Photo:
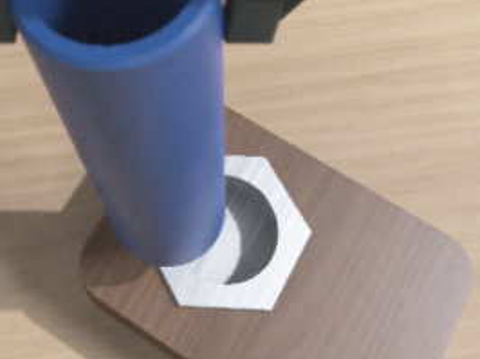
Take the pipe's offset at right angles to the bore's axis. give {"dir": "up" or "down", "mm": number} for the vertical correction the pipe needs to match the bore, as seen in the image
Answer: {"dir": "down", "mm": 2}
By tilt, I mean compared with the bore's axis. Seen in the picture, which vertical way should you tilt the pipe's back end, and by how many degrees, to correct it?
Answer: Down, 5°
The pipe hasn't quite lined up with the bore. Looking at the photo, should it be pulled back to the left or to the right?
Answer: It should be pulled back to the right.
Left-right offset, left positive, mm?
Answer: 20 mm
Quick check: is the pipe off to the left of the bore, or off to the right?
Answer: It's off to the left.
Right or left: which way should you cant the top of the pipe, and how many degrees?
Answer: Right, 8 degrees
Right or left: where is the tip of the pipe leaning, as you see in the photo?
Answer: right
